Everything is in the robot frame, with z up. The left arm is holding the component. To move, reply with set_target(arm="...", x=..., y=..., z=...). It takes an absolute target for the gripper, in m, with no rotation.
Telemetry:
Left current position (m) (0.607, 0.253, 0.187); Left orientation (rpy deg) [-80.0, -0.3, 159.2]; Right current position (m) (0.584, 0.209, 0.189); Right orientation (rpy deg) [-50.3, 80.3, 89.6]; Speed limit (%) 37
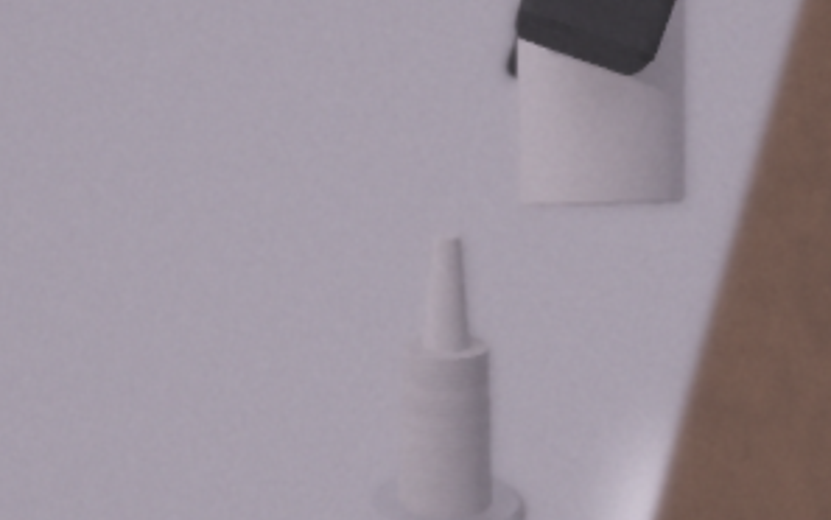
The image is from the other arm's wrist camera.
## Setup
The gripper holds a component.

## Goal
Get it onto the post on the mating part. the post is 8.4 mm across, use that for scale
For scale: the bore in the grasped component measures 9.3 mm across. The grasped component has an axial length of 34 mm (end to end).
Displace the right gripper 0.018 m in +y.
set_target(arm="right", x=0.584, y=0.227, z=0.189)
